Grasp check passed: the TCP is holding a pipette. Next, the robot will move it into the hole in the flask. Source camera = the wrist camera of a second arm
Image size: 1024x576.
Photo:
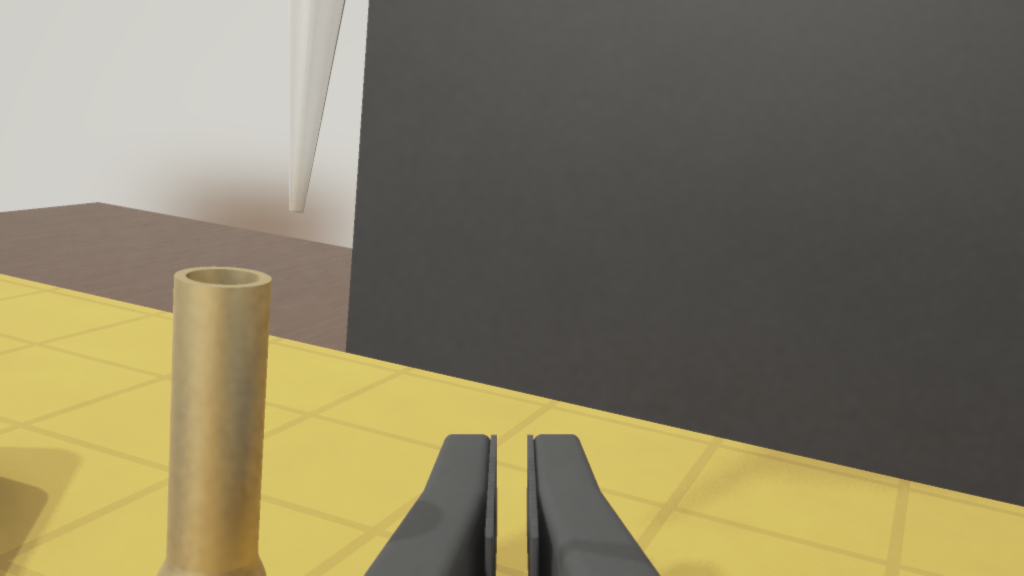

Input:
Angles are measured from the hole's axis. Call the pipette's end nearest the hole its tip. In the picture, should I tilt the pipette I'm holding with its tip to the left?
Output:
No
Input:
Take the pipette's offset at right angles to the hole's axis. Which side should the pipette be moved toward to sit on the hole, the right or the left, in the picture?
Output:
left
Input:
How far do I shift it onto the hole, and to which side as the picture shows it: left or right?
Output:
9.6 mm to the left
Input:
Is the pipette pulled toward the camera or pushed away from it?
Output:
pulled
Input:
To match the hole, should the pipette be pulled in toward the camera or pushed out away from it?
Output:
Pushed out
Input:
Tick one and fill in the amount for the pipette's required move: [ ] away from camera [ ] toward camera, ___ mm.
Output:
Away from camera, 5.1 mm
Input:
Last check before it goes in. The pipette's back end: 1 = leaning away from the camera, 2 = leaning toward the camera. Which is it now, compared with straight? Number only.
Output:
1
